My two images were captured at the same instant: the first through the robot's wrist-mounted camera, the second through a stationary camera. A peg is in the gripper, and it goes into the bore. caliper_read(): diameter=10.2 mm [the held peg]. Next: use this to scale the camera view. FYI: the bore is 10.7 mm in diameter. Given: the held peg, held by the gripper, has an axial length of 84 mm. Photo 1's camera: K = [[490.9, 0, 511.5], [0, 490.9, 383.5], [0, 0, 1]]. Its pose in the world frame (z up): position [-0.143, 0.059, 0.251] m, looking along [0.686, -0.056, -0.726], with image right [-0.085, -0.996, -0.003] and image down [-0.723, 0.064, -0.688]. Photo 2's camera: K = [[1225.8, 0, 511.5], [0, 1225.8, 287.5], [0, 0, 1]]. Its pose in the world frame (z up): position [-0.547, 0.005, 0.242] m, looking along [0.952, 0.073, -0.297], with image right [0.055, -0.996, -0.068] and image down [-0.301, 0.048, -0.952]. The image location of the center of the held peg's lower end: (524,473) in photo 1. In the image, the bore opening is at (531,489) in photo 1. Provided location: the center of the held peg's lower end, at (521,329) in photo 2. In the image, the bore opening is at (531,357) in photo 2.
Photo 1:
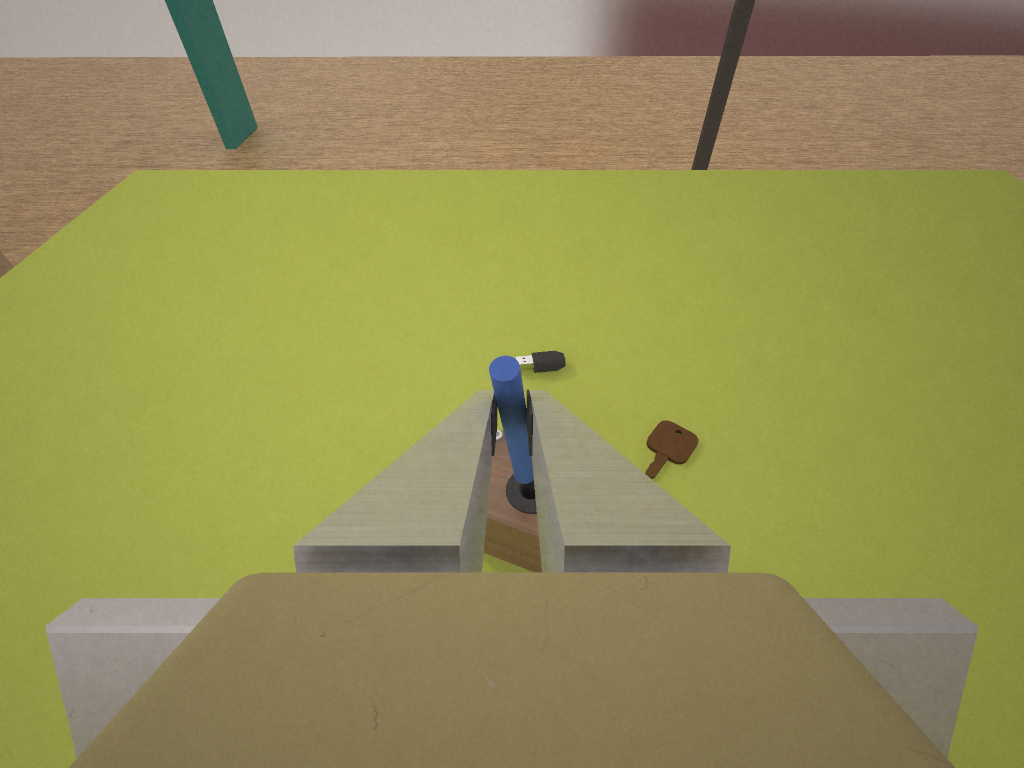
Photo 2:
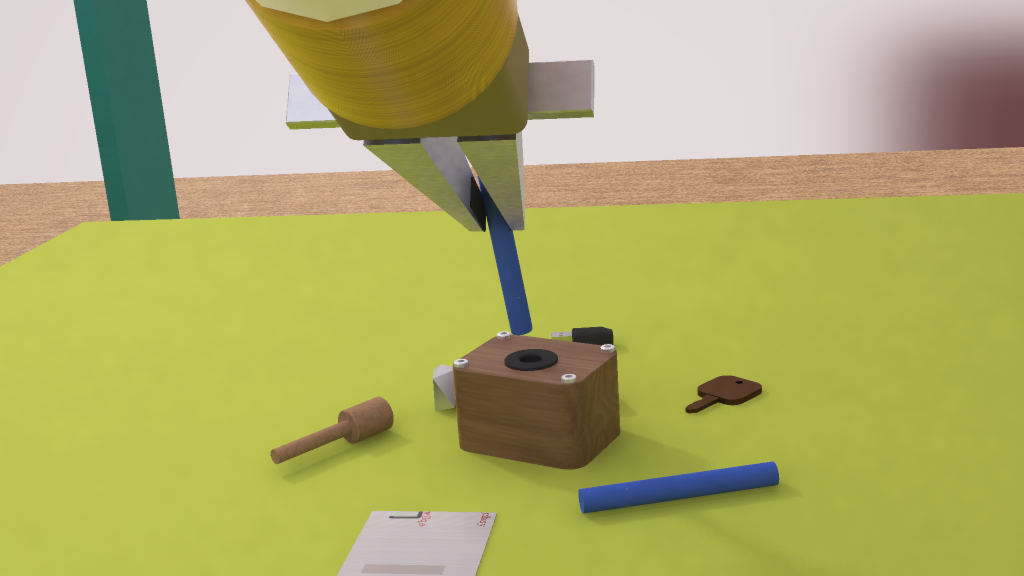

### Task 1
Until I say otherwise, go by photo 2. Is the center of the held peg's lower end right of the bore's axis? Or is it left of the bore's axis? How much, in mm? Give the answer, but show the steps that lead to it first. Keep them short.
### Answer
Lower end at (521,329), bore at (531,357)
Gap along the axis ≈ 14.0 mm
Pushed straight in, it lands at (523,358)
Its miss has a component of 7.2 px left
Scale that way ≈ 2.16 px/mm
Offset = 7.2 / 2.16 = 3.3 mm
Answer: Left, 3.3 mm
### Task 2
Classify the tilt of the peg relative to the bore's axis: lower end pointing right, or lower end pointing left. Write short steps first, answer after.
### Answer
Lower end at (521,329)
50 mm back along its center line: (501,231)
If it were straight, that would be at (514,224)
The difference has a component of 13.7 px left
At about 2.25 px/mm, that's 13.7 / 2.25 = 6.1 mm
Its upper end leans asin(6.1 / 50) = 7° that way, so its lower end points right
Answer: Right
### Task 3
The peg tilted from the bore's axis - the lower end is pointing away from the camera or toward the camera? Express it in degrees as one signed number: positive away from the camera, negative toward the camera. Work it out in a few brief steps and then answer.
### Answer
If it were straight, the peg would be seen about 71° from end-on
It's seen about 62° from end-on
Its upper end leans 71 - 62 = 9° toward the camera, so its lower end points away from the camera
Answer: 9
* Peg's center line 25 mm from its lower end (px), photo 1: (520,449)
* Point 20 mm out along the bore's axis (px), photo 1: (532,465)
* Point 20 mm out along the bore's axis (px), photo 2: (528,317)
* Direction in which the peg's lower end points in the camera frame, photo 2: [0.19, 0.88, 0.43]
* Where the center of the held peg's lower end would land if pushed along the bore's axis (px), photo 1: (524,489)
